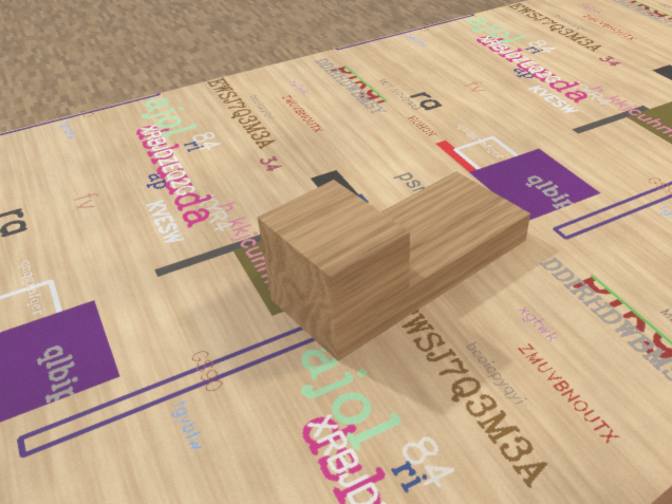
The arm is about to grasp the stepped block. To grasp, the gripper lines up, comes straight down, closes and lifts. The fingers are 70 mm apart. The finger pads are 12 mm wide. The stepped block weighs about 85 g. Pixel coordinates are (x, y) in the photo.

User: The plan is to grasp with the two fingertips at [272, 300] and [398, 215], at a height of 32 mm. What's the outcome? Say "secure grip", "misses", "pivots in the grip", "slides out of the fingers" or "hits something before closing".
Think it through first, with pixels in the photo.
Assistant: Way in: clear.
The fingers overlap it by 13 mm from their tips.
Width at the pads: 39 mm
Once gripped, the pads press on it about 5° from head-on.
Weight: about 85 g
Center of mass: [378, 254], 24 mm horizontally from the middle of where it's gripped
The pads can hold that.
Answer: secure grip
